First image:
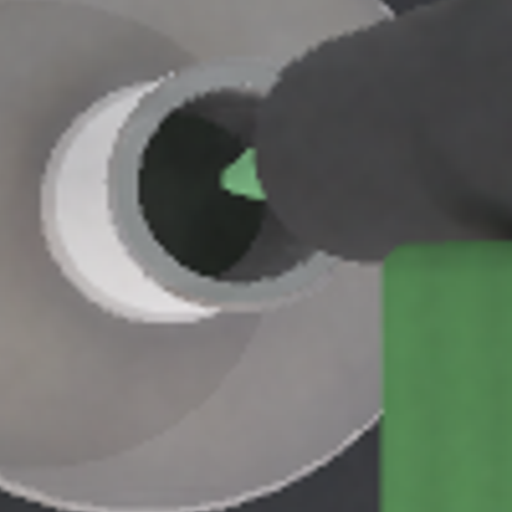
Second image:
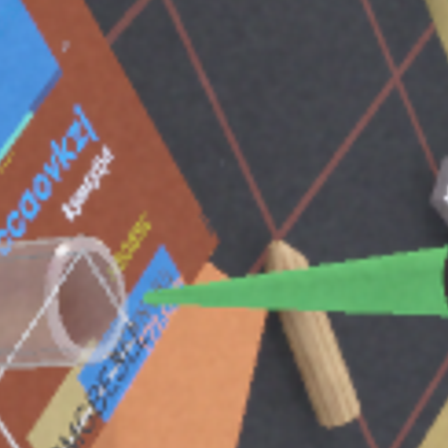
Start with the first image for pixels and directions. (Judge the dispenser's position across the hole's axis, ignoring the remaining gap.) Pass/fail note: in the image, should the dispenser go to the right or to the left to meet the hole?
To the right
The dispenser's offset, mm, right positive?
-1 mm
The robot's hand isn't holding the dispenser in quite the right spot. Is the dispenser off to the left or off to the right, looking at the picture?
It's off to the left.
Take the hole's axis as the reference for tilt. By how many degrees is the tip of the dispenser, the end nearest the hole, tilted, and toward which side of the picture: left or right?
3° to the left
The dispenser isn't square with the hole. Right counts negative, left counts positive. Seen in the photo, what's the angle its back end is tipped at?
-3°
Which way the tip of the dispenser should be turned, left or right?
It should be turned to the right.
